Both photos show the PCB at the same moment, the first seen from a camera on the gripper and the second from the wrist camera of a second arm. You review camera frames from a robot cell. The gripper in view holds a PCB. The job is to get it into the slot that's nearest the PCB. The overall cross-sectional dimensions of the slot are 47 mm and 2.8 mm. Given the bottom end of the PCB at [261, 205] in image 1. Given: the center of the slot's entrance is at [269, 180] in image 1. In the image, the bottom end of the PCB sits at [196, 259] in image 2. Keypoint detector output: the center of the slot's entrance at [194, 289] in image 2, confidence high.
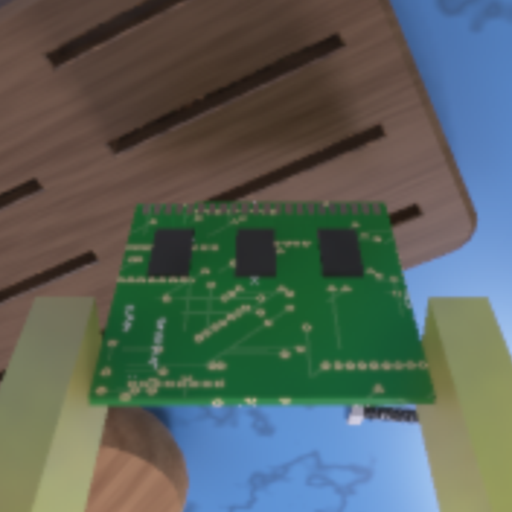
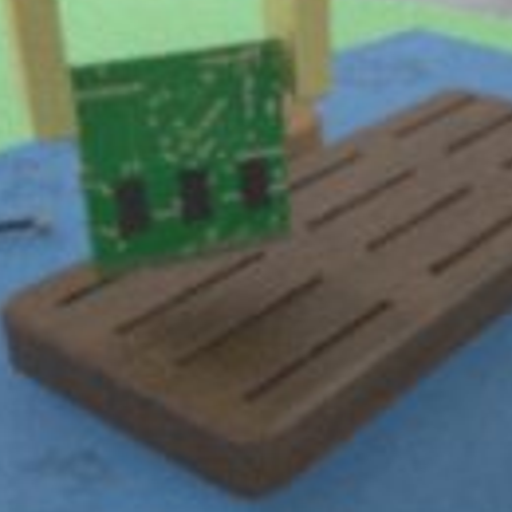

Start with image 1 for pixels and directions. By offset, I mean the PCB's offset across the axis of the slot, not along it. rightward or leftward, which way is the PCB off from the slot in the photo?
leftward

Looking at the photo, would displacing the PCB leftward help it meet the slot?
No

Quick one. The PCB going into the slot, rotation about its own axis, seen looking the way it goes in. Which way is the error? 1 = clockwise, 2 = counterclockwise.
1

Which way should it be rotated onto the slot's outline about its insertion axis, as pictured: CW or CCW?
CCW

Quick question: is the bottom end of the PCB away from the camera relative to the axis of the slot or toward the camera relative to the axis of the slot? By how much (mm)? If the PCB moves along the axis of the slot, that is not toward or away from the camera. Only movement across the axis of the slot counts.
1.3 mm away

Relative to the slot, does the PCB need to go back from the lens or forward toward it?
Forward toward the lens, 1.3 mm.
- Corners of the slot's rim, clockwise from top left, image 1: [160, 221], [380, 124], [385, 136], [167, 231]
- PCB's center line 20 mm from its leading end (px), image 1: [261, 271]
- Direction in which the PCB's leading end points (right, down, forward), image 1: [0.00, -0.56, 0.83]
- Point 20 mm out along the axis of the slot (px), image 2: [185, 211]
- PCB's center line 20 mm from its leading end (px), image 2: [187, 178]
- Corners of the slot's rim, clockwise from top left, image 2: [110, 330], [259, 250], [267, 253], [119, 334]
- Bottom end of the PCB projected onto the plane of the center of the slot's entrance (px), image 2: [199, 285]
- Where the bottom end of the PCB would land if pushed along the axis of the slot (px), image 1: [260, 186]
